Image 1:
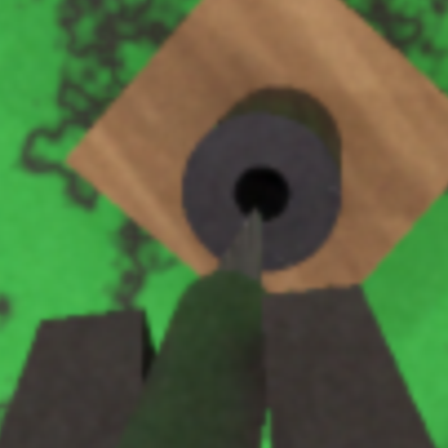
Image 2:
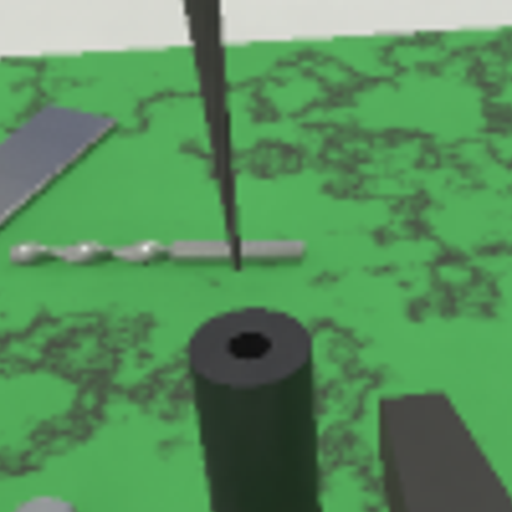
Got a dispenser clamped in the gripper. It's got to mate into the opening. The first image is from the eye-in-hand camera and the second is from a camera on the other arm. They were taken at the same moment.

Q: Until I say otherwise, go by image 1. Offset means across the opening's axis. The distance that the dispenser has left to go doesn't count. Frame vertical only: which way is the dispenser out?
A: Toward the bottom
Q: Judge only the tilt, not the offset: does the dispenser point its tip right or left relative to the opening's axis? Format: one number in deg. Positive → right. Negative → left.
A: 0
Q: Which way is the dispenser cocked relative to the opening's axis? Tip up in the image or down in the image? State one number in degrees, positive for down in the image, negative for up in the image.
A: -2
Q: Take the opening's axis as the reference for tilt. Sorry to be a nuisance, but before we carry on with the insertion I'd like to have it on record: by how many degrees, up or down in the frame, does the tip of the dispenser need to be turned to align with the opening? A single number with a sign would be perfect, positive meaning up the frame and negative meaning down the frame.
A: -2°
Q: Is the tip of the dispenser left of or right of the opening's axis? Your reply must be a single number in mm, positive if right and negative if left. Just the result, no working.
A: -0.2
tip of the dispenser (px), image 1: [255, 216]
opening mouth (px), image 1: [261, 193]
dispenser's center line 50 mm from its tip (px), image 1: [225, 324]
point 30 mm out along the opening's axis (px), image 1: [247, 229]
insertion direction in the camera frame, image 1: [-0.11, -0.22, 0.97]
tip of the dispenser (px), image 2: [237, 270]
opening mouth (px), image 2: [249, 345]
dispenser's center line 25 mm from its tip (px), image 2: [211, 73]
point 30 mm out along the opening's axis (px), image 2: [226, 130]
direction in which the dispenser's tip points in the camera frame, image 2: [0.05, 0.71, 0.70]
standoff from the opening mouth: 11.0 mm
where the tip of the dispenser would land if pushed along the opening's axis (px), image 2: [245, 341]
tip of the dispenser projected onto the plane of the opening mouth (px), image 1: [260, 204]
